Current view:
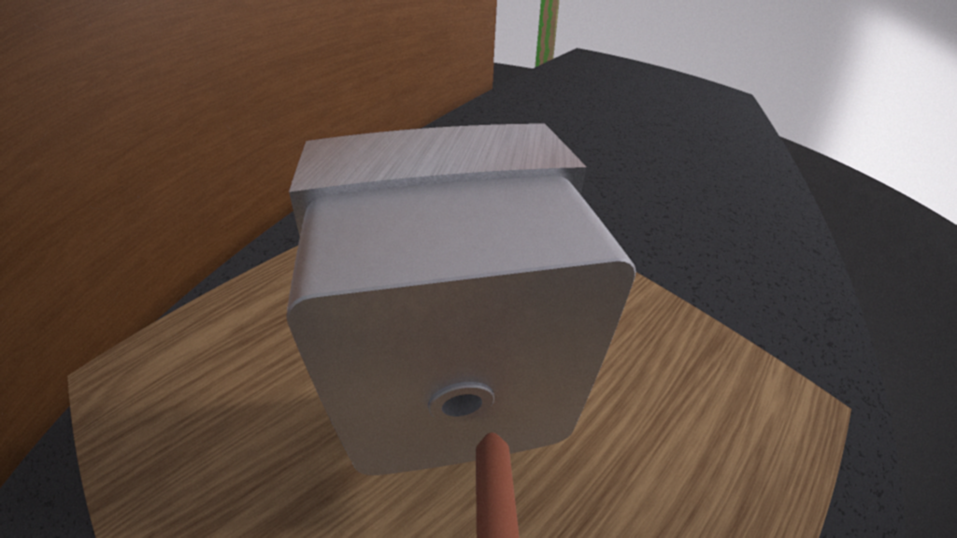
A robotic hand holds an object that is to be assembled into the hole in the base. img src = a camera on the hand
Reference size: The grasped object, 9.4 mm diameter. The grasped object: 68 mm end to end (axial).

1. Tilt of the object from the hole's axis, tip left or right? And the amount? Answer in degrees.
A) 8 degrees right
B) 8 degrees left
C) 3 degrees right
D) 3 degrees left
A

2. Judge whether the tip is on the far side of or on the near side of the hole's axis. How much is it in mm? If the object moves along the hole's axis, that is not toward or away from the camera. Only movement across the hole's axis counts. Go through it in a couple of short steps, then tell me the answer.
Tip at (491,438), hole at (462,405)
Gap along the axis ≈ 3.1 mm
Pushed straight in, it lands at (489,429)
Its miss has a component of 29.1 px to the far side
Scale that way ≈ 1.71 px/mm
Offset = 29.1 / 1.71 = 17.0 mm
Answer: 17.0 mm to the far side

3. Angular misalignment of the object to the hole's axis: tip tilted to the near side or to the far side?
far side

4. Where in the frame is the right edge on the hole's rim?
(482,400)

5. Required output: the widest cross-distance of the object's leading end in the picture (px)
15

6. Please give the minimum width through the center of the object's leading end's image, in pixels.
11

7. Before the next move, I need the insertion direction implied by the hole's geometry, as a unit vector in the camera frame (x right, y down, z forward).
[-0.23, -0.65, 0.73]

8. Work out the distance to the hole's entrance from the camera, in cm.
11.1 cm

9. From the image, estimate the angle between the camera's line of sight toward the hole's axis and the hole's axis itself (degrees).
59
